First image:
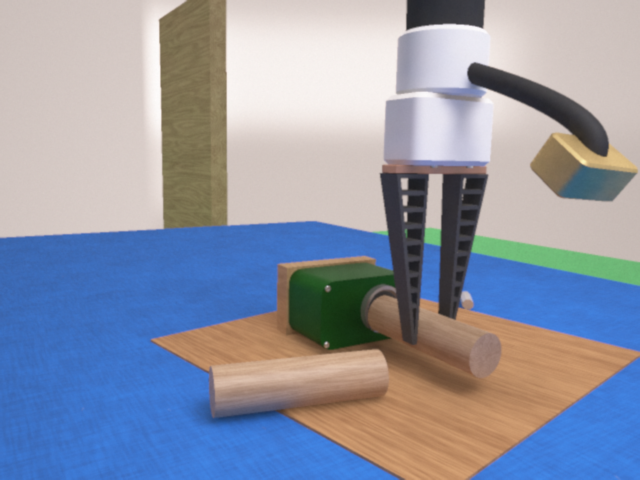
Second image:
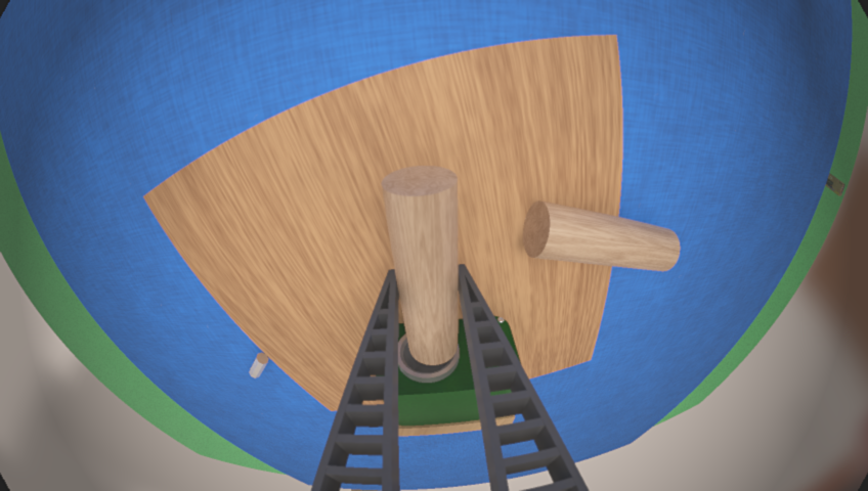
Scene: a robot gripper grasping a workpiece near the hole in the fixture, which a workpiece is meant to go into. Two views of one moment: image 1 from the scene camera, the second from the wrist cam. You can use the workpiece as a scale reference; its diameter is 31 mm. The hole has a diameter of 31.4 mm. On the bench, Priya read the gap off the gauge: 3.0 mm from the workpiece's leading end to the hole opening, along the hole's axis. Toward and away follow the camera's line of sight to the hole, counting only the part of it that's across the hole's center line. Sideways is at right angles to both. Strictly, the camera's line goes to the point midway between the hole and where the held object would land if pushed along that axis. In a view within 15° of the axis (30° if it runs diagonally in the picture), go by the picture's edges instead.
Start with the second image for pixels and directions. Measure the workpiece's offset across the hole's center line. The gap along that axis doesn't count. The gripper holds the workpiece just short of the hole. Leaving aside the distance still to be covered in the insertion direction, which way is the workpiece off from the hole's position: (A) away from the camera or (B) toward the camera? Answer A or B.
A
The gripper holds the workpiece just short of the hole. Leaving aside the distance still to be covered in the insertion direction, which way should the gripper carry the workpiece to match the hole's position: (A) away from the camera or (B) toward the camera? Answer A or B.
B
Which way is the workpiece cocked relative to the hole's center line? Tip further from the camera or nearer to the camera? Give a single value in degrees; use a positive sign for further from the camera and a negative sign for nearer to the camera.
0.0
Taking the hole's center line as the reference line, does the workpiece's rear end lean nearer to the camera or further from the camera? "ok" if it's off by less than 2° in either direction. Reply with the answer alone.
ok
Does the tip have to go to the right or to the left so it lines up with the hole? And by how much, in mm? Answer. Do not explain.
Left, 4 mm
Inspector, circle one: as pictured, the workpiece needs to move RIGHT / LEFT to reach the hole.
Left
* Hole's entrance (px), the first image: [384, 309]
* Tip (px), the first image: [382, 313]
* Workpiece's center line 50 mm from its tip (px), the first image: [422, 330]
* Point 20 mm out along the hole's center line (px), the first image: [399, 315]
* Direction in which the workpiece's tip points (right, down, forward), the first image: [-0.52, -0.14, 0.84]
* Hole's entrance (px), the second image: [427, 350]
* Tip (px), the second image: [433, 344]
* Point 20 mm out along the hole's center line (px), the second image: [425, 332]
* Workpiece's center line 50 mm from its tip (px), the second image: [428, 289]
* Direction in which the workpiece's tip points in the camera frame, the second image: [0.05, 0.81, 0.59]
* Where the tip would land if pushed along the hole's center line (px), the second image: [433, 347]
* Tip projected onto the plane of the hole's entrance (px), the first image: [380, 312]
